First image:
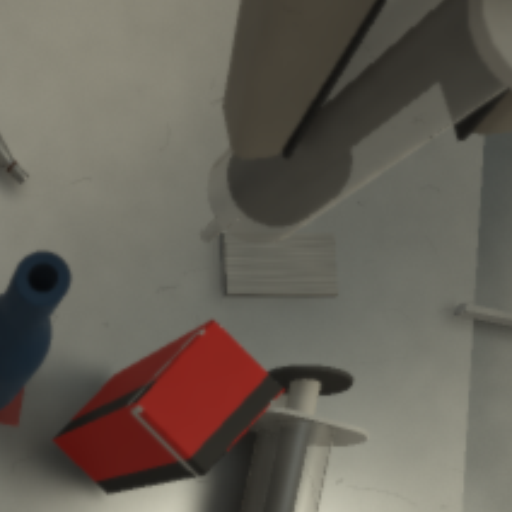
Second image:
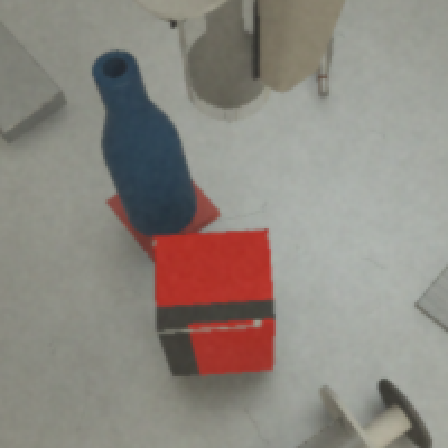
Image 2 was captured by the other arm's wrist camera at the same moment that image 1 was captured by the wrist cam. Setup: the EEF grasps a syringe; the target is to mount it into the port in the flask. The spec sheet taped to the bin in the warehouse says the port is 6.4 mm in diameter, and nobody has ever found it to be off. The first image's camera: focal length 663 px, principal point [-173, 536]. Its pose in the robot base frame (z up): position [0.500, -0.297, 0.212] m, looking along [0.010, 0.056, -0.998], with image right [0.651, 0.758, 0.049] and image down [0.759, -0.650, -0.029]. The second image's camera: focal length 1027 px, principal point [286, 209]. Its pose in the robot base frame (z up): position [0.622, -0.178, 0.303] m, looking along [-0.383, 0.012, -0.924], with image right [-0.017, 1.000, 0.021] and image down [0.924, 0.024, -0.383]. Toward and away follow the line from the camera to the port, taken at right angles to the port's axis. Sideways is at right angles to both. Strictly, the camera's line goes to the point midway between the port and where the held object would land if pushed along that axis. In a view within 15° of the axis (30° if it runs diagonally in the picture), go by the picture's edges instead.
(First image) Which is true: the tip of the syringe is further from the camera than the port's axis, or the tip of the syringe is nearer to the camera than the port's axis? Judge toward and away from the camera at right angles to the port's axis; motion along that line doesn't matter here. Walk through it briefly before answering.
The first image: leading end at [206, 235], port at [42, 277]
The second image: leading end at [231, 118], port at [114, 67]
Let g be the gap along the axis, d the offset away from the first image's camera, and s the offset to the right in the first image
s ≈ 21.1 mm
In the first image it looks 21.3 mm out along the axis: 0.45 g + 0.88 d - 0.13 s = 21.3
In the second image it looks -20.1 mm out along the axis: 0.61 g - 0.14 d - 0.78 s = -20.1
Solving: g = 0.3 mm, d = 27.2 mm
So: Further

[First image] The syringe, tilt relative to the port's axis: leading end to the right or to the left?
Left
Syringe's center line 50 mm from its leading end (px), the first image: [432, 49]
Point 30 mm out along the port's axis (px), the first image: [88, 199]
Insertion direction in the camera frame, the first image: [0.07, 0.05, 1.00]
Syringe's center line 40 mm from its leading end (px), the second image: [225, 25]
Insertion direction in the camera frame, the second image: [0.05, 0.47, 0.88]
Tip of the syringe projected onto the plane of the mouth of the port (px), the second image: [231, 118]
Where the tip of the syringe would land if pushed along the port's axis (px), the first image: [205, 235]
